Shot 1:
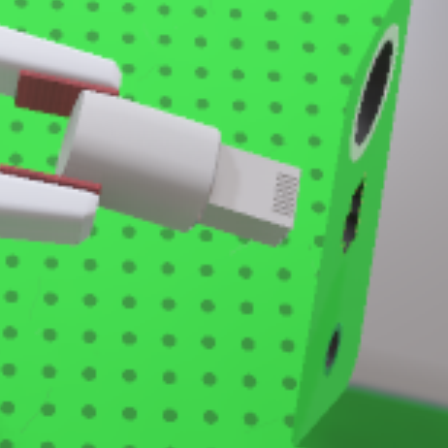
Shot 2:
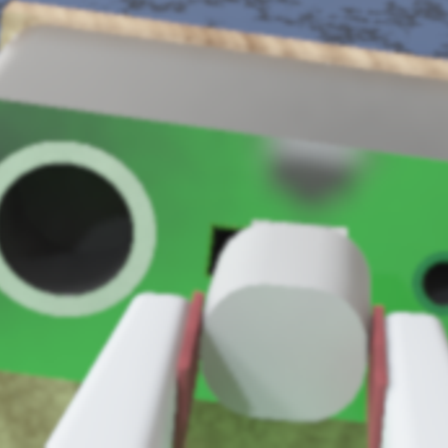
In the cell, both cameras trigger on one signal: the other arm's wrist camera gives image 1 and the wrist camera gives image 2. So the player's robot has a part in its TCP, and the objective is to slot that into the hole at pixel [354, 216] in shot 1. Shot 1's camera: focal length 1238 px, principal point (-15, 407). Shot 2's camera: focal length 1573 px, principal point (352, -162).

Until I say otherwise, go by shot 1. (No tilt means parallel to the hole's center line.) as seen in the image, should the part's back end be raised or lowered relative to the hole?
it should be lowered.
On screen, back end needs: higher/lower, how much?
Lower, 4.2°
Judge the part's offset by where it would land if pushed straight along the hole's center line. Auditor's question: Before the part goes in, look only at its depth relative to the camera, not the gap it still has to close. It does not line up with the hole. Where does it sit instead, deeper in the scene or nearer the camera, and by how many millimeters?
Nearer the camera, 9.2 mm
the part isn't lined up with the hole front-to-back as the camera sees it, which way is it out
forward, toward the camera
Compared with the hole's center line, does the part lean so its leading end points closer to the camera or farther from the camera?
Farther
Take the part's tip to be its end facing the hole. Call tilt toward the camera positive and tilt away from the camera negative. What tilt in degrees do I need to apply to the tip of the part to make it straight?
+8.5°
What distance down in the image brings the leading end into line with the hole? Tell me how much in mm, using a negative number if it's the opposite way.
-1.2
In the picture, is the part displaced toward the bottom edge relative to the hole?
Yes
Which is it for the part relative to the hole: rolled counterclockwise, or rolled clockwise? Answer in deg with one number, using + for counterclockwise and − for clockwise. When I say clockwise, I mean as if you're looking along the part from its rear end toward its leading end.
2.7
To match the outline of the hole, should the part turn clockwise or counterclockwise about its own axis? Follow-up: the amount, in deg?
Clockwise, 2.7°
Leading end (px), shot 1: (289, 208)
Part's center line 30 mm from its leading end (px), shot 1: (116, 154)
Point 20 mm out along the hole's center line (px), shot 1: (239, 190)
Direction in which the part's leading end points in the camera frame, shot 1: [0.96, 0.27, 0.11]
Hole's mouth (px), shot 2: (254, 256)
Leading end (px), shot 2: (298, 250)
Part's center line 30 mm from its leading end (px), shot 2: (287, 326)
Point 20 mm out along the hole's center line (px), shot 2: (237, 327)
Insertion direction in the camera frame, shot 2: [0.04, -0.16, 0.99]
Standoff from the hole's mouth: 12.3 mm
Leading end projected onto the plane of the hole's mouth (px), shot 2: (305, 211)
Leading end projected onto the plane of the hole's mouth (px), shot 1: (362, 225)
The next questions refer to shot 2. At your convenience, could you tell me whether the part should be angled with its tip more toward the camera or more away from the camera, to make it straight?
Toward
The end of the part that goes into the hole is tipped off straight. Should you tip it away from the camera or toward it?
toward
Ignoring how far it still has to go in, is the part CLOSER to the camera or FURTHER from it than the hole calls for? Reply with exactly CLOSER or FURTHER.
CLOSER
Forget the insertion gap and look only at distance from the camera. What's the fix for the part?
Move it away from the camera.
